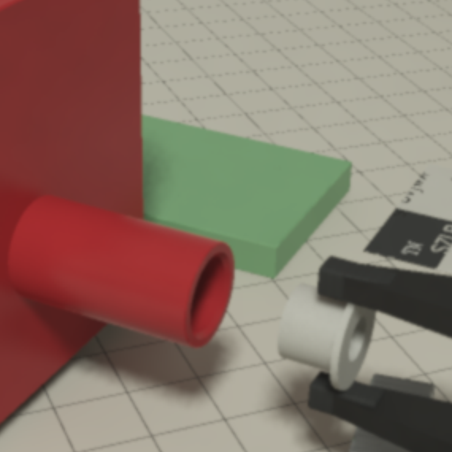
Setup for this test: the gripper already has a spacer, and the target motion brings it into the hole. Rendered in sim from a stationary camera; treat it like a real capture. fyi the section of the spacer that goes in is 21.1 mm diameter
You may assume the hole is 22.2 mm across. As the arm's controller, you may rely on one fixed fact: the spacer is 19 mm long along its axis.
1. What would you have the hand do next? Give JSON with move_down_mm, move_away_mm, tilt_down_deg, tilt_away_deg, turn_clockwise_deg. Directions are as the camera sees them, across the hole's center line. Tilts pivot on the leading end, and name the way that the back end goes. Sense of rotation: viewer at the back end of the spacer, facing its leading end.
{"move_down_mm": -0.4, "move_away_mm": 0.1, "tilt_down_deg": 0, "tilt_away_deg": 0, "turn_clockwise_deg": 0}
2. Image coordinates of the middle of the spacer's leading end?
(293, 320)
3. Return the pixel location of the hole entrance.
(211, 295)
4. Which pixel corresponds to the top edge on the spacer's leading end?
(304, 283)
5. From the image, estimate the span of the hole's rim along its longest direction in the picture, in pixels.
80 px
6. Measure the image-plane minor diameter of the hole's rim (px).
30 px
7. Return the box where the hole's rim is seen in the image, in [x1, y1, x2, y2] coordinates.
[192, 257, 228, 334]
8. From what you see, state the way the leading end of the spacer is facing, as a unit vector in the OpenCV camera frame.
[-0.92, -0.27, 0.29]
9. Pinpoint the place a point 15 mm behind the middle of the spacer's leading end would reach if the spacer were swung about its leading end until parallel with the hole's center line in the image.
(344, 335)
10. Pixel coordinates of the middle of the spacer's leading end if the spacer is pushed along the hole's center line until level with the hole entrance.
(210, 297)
